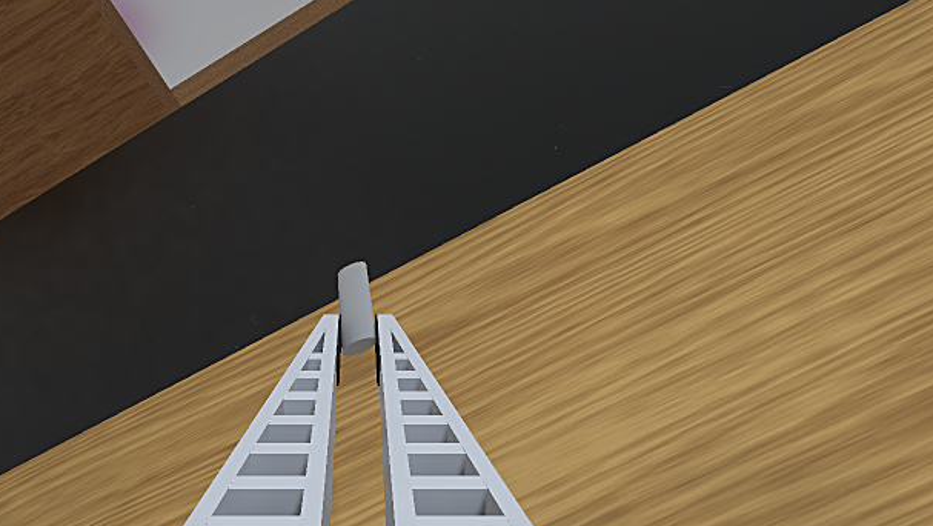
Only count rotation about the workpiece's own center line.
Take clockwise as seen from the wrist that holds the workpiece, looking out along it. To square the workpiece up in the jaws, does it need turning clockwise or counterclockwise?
clockwise
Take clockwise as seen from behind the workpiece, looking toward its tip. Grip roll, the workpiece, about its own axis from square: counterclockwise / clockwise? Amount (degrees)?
counterclockwise, 26°
